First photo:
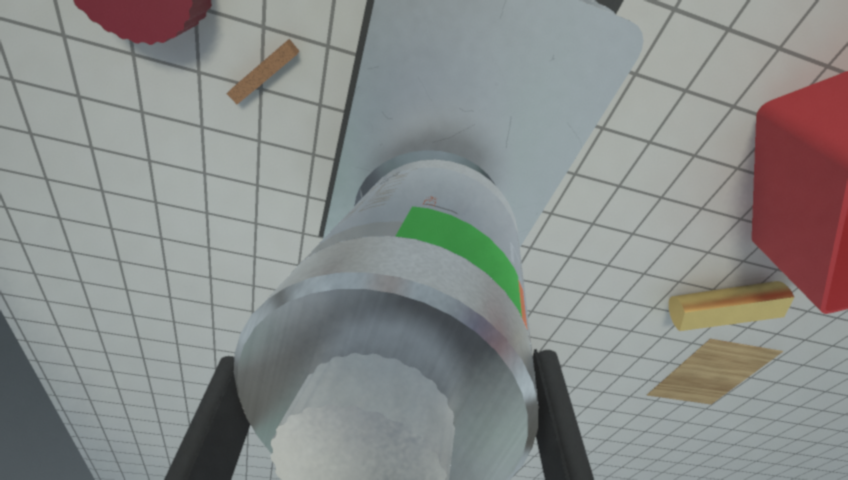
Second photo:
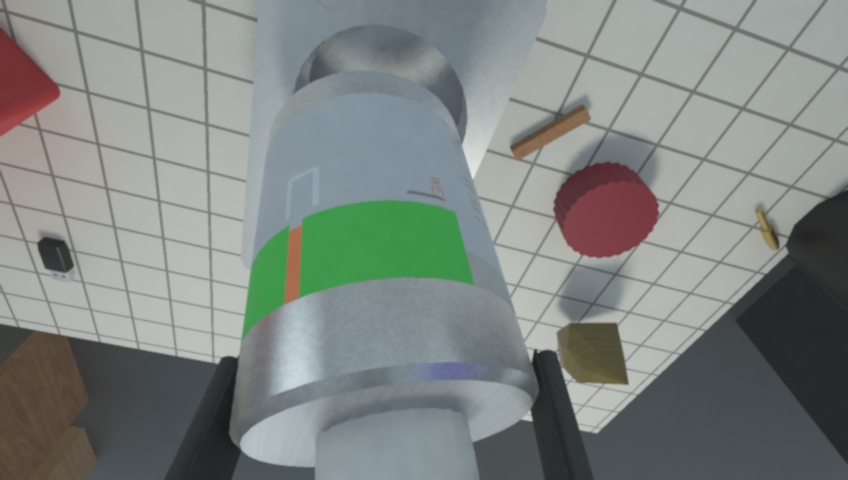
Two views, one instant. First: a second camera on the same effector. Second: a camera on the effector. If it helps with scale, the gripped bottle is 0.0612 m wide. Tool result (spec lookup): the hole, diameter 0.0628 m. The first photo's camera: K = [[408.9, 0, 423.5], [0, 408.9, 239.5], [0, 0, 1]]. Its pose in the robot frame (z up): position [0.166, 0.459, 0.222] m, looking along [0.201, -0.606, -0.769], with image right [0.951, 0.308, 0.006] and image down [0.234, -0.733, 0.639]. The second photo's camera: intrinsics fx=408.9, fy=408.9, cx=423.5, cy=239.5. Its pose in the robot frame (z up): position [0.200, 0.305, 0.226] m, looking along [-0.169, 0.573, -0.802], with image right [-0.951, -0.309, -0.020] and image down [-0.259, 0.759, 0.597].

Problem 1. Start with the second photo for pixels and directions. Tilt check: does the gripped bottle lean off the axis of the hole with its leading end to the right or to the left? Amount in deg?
14° left

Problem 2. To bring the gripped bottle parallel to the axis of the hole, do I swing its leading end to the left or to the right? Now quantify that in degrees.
14° right

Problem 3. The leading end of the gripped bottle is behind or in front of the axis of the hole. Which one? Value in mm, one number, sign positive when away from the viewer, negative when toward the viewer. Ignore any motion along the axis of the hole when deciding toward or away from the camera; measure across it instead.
4.9

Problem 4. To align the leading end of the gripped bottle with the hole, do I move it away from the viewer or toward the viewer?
toward

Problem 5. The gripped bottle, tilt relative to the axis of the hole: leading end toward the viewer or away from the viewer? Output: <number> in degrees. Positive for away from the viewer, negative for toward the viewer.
-11

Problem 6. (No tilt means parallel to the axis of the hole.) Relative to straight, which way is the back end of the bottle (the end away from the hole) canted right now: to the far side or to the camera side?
Far side
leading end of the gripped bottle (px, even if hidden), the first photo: (436, 237)
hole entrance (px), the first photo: (428, 217)
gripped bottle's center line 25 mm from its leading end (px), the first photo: (425, 268)
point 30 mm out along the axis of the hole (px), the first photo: (429, 266)
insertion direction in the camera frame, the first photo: [-0.01, -0.64, 0.77]
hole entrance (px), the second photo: (380, 121)
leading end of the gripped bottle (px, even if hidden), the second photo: (366, 154)
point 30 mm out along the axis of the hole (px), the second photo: (369, 157)
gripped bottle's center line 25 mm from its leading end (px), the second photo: (371, 209)
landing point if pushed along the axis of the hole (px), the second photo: (373, 132)
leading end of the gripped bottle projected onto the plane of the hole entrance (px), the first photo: (434, 209)

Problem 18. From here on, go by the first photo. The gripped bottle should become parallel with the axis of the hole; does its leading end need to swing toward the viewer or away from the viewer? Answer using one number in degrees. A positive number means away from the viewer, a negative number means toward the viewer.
-16
